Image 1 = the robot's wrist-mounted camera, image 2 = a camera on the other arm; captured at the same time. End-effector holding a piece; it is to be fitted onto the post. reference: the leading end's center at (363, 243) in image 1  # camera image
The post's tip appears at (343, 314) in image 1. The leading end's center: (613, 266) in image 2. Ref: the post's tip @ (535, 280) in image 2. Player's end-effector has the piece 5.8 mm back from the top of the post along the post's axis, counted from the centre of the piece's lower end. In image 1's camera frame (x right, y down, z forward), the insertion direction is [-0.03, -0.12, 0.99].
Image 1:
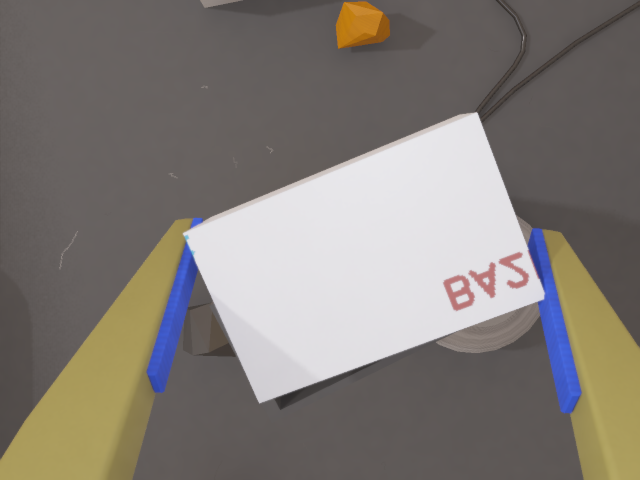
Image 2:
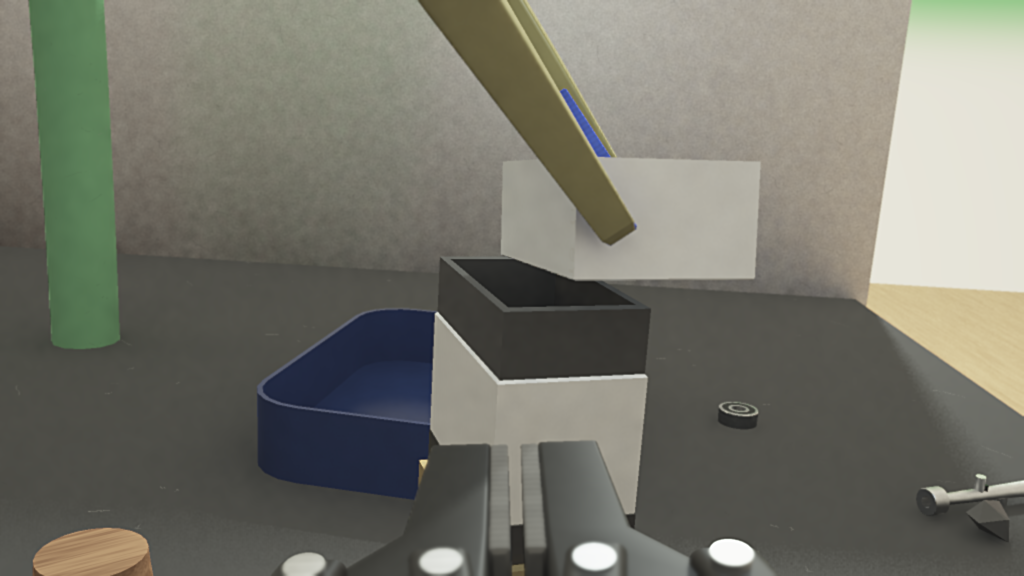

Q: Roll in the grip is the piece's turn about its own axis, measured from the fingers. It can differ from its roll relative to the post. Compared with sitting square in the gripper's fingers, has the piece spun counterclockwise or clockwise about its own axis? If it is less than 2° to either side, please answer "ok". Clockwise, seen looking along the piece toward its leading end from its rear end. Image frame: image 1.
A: counterclockwise

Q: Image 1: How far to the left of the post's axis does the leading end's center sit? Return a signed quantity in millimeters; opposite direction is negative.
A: -4

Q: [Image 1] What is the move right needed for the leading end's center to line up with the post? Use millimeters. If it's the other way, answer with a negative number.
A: -4

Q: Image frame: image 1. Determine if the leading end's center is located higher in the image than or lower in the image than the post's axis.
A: higher

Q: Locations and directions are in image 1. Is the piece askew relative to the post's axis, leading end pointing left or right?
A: right

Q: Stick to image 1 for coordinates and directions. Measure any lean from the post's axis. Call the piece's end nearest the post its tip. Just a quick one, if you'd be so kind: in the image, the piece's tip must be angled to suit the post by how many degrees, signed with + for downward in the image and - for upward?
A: +3°

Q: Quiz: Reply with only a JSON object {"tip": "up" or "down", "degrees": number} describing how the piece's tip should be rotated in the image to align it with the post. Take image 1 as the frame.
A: {"tip": "down", "degrees": 3}

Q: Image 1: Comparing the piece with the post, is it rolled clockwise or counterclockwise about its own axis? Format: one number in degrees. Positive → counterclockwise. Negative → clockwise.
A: -4

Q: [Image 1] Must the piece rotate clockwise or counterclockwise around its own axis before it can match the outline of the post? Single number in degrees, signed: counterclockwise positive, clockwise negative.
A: 4
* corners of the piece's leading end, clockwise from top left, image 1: (211, 216), (459, 114), (518, 271), (275, 362)
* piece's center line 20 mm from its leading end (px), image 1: (362, 261)
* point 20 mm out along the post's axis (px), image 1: (350, 336)
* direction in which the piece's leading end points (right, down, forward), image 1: [0.07, -0.17, 0.98]
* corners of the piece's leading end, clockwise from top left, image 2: (500, 255), (641, 255), (754, 279), (573, 280)
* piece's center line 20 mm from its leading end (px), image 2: (616, 177)
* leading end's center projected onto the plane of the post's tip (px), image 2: (610, 290)
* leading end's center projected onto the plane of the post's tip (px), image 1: (360, 240)

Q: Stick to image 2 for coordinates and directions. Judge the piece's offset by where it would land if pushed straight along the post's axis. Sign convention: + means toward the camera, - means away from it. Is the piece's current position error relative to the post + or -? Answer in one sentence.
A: The error is +.

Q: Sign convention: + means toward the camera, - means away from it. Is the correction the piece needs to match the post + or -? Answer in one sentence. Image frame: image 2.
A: The correction is -.

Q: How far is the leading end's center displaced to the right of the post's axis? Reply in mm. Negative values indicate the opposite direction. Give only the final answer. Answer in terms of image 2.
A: 18

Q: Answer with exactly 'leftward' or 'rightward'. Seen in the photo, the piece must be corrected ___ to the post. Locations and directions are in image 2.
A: leftward
